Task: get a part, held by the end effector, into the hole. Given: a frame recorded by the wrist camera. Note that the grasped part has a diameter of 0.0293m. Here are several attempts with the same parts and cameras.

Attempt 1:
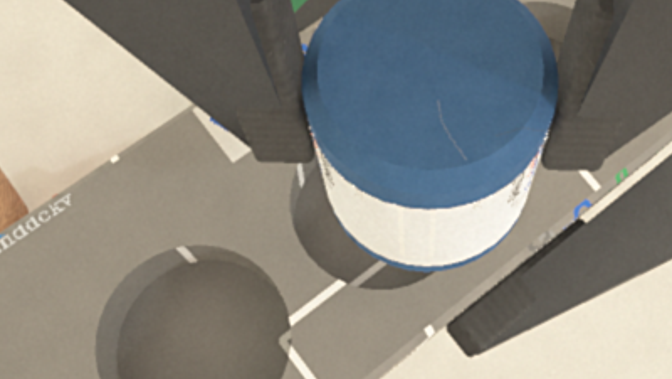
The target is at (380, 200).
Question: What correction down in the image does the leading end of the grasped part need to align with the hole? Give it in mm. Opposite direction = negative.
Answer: -2
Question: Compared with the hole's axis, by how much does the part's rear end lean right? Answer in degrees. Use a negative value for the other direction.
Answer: -5
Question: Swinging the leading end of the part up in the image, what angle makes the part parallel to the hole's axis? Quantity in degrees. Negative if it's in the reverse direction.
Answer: 6
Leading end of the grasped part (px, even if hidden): (427, 180)

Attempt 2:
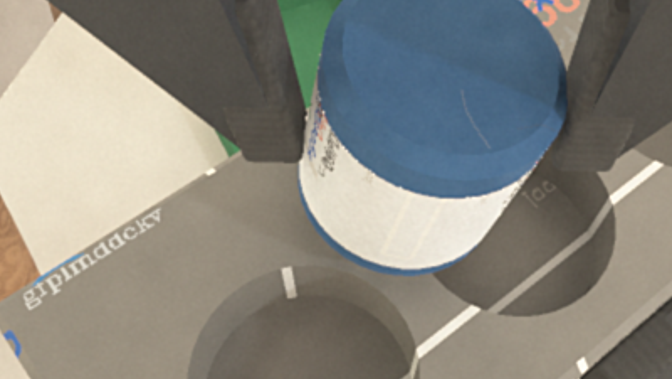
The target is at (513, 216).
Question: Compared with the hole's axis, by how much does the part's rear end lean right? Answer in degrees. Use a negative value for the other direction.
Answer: 8
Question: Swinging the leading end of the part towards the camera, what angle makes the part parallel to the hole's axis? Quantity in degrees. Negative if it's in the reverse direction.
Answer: -3
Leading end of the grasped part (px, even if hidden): (396, 187)

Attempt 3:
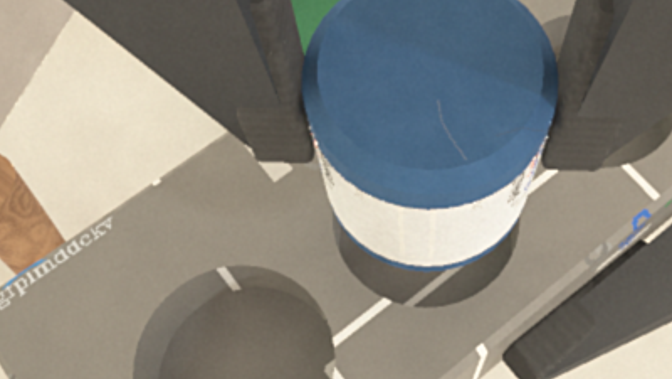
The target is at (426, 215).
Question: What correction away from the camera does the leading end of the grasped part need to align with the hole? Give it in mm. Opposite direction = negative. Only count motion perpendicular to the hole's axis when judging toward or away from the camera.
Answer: 0
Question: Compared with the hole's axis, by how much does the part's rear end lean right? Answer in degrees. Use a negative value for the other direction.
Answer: 0
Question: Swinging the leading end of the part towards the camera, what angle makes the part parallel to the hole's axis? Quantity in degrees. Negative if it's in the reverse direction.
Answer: 0
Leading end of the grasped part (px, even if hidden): (427, 180)

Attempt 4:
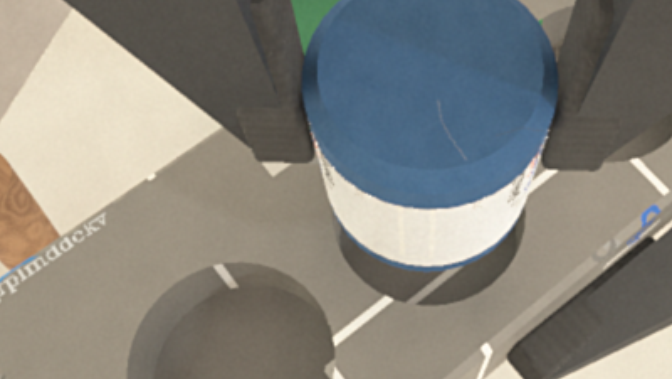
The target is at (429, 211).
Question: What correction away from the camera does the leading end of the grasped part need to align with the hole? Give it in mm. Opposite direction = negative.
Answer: -1
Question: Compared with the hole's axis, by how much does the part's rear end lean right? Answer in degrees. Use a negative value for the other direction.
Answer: 0
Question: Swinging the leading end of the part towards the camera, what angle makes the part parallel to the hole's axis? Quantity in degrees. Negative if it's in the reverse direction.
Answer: 0
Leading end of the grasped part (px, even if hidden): (427, 180)

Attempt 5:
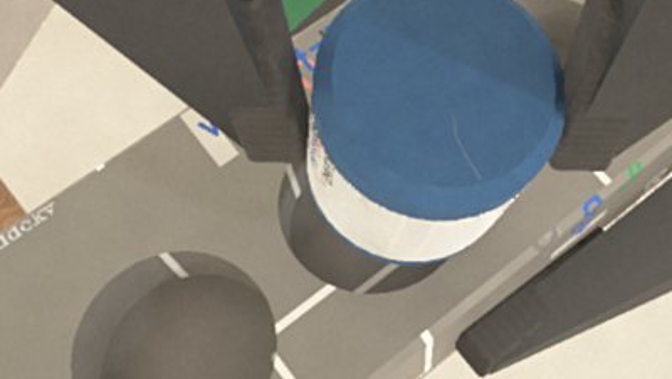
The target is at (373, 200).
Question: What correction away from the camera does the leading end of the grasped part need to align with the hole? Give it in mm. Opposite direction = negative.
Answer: 1
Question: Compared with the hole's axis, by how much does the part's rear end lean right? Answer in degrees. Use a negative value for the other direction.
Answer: 8
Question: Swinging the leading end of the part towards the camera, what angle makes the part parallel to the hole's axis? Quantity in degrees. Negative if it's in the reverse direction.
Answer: 6
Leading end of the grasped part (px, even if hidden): (405, 171)

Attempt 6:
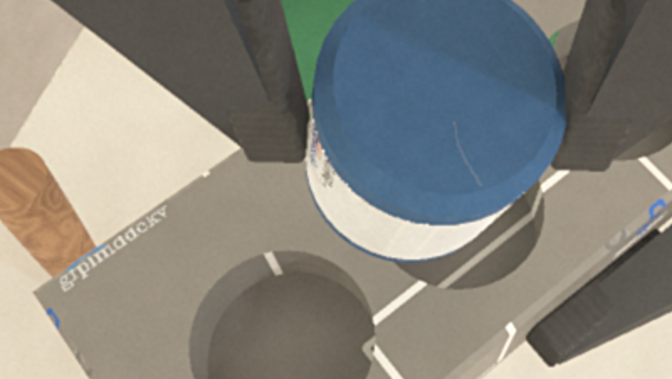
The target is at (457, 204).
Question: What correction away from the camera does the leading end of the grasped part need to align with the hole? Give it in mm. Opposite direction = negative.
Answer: 4
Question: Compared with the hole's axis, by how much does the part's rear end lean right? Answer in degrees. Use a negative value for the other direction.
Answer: 9
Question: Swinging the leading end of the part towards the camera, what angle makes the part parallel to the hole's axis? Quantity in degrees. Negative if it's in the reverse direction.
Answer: 7
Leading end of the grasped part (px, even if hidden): (404, 167)
